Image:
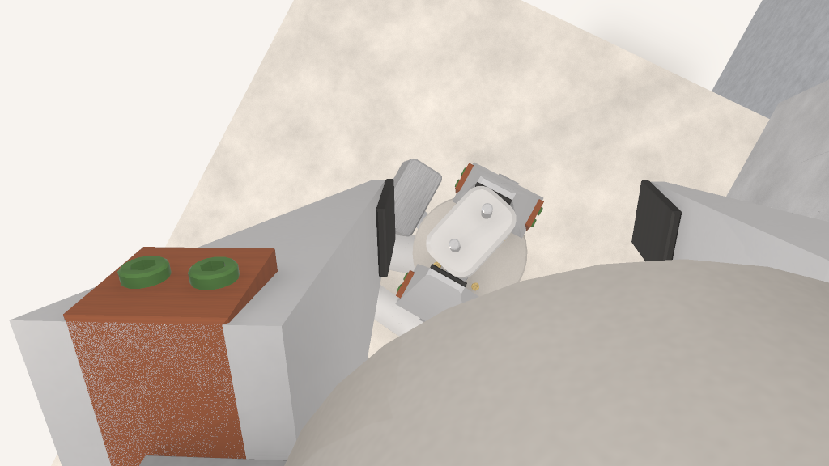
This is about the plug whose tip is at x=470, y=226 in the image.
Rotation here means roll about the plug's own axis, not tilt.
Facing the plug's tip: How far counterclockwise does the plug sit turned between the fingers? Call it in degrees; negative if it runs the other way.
-14.2
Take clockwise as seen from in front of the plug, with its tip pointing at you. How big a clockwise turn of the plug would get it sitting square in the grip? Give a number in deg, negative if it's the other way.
-14.2
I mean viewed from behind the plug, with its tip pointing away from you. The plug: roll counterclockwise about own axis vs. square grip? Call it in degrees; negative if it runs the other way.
14.2
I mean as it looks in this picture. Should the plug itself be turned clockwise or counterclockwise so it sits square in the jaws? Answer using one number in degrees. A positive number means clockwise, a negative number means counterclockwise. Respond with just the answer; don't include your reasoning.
-14.2
